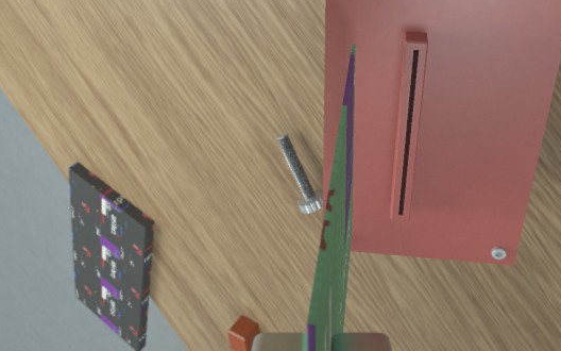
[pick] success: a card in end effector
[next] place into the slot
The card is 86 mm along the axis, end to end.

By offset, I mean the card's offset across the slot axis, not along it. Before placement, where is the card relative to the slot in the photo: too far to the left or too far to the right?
It's too far to the left.
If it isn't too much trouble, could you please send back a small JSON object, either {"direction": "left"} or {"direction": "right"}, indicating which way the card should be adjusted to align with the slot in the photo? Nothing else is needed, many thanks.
{"direction": "right"}
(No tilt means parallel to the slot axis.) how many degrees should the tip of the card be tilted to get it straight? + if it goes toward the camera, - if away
+8°
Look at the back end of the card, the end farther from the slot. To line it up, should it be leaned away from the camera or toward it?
Away
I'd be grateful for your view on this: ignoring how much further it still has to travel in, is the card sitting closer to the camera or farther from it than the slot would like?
closer
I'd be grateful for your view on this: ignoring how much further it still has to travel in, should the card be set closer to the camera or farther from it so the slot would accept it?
farther
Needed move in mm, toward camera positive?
-2.5 mm
